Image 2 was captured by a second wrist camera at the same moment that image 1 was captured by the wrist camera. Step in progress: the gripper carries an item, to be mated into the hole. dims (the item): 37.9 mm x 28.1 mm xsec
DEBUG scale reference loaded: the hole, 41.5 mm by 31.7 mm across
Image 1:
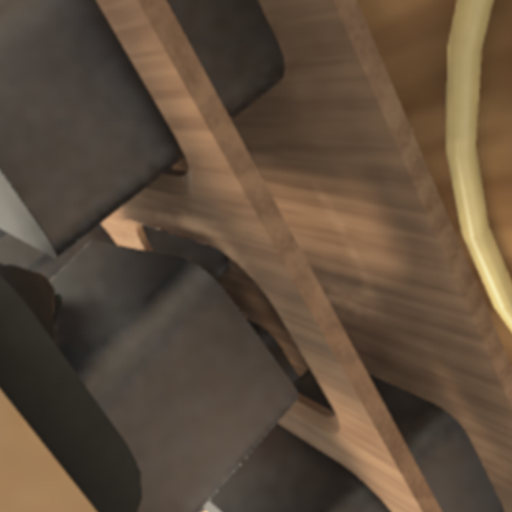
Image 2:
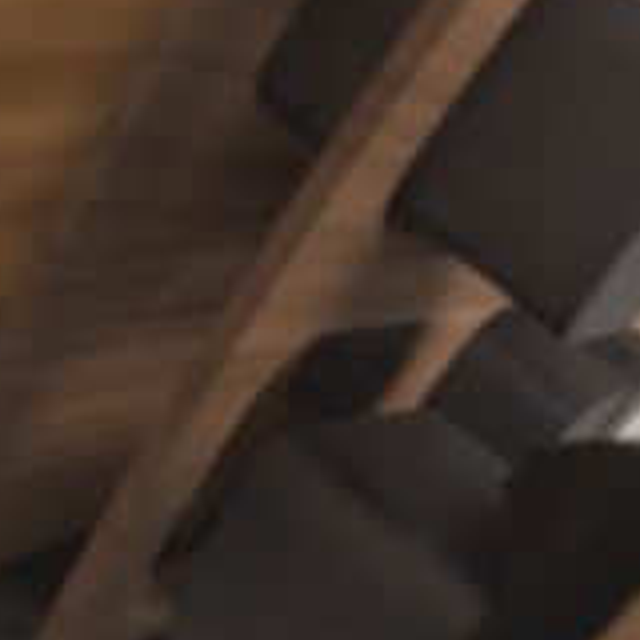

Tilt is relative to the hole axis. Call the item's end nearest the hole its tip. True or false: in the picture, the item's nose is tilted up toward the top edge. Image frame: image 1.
True
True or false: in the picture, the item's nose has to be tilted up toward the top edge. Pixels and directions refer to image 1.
False
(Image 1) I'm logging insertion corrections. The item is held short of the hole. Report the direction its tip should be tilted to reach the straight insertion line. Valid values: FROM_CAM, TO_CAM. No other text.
TO_CAM
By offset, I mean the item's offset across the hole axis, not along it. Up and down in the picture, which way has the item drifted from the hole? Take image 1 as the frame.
Up
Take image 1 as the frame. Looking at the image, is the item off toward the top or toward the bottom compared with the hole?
It's off toward the top of the image.
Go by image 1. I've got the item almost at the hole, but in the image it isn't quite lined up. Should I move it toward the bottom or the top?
bottom
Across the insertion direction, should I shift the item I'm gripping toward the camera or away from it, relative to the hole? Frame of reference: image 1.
I should shift it away from the camera.
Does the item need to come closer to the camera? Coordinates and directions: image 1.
No.
